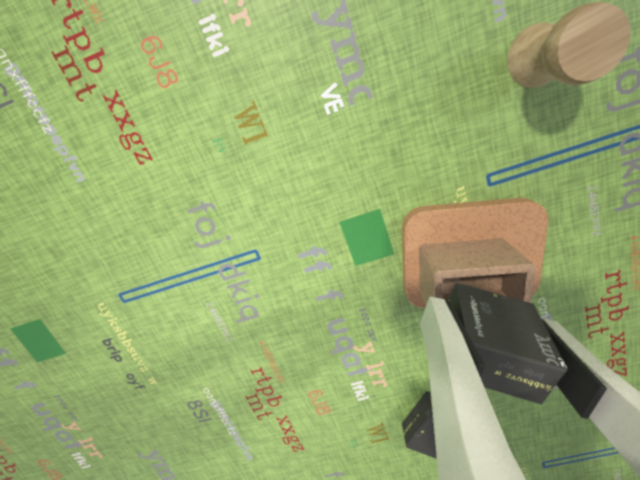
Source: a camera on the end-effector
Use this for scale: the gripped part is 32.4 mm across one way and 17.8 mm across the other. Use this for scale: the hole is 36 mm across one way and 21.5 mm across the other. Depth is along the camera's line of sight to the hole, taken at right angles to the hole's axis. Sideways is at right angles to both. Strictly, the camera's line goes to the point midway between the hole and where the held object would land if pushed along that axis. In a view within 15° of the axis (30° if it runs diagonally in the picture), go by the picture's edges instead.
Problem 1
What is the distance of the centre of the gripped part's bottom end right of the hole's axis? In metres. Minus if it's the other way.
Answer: -0.002

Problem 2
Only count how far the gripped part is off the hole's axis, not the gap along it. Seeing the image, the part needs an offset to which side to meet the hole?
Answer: The right

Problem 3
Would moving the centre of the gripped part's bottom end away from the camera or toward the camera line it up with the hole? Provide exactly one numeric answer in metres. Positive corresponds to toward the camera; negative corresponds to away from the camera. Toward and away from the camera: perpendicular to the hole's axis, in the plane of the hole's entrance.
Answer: +0.002

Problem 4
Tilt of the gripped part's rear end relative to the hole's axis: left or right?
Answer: left

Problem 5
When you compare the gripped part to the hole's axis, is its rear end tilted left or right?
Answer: left

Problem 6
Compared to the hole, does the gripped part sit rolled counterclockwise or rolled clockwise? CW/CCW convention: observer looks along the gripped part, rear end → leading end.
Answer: clockwise

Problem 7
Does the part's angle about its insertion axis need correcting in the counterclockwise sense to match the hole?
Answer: Yes.

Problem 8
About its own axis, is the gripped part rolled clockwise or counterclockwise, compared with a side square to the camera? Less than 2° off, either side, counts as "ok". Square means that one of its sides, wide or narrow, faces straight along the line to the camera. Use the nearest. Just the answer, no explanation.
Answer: clockwise
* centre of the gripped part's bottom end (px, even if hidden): (485, 307)
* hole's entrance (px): (483, 296)
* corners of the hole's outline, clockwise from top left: (442, 278), (527, 272), (522, 314), (441, 320)
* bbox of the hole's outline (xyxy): [441, 272, 527, 320]
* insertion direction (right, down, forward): [0.02, -0.36, 0.93]
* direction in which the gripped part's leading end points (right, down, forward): [0.20, -0.43, 0.88]
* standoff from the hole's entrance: 0.005 m
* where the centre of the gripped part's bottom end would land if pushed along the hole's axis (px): (480, 301)
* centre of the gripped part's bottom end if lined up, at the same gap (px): (487, 303)
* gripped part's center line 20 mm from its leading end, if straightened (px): (506, 337)
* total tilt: 11°
